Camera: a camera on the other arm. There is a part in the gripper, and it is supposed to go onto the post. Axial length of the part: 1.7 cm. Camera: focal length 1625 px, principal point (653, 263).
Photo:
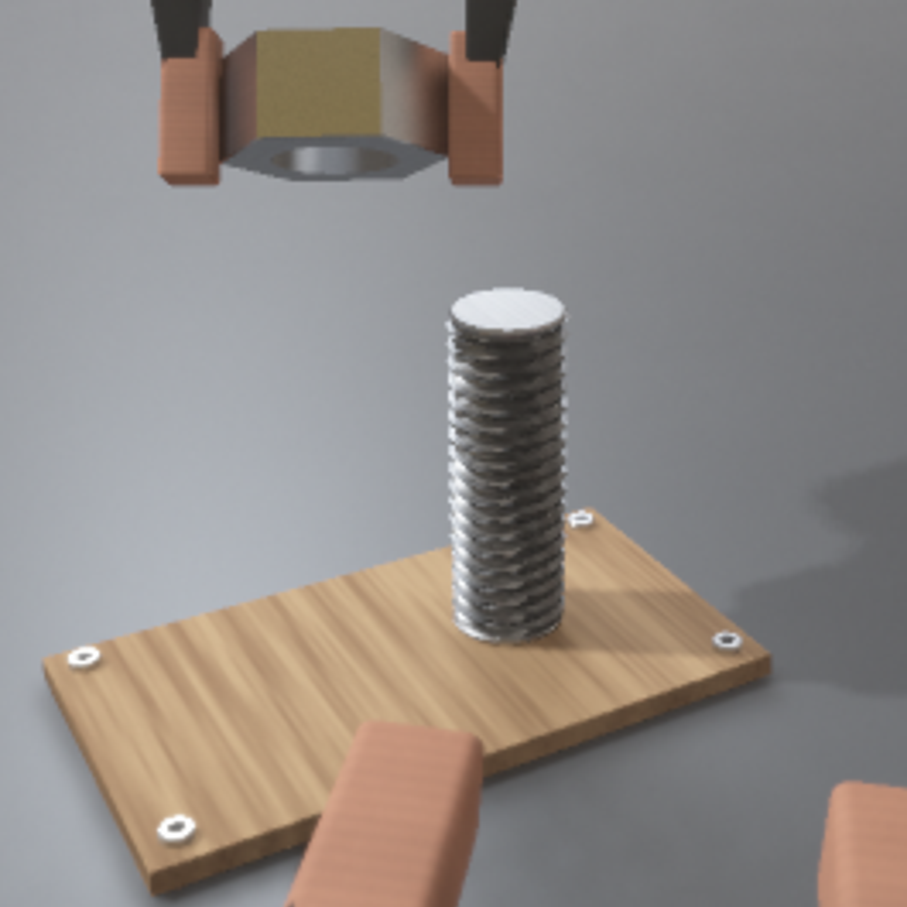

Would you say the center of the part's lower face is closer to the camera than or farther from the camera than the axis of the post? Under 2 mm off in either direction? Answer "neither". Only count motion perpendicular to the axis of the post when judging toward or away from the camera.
farther
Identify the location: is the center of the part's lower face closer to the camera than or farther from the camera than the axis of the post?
farther
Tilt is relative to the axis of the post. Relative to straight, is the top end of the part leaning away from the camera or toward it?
It leans 28 degrees away from the camera.
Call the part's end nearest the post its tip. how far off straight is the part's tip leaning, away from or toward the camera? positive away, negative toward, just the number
-28°
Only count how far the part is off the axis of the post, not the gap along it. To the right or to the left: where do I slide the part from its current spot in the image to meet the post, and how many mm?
To the right, 27 mm
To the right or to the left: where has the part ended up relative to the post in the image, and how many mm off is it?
To the left, 27 mm
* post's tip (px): (508, 308)
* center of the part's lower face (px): (335, 160)
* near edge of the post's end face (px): (511, 329)
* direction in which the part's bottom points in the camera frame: [0.04, 0.99, -0.15]
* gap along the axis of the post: 23 mm
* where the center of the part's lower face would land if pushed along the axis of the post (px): (341, 297)
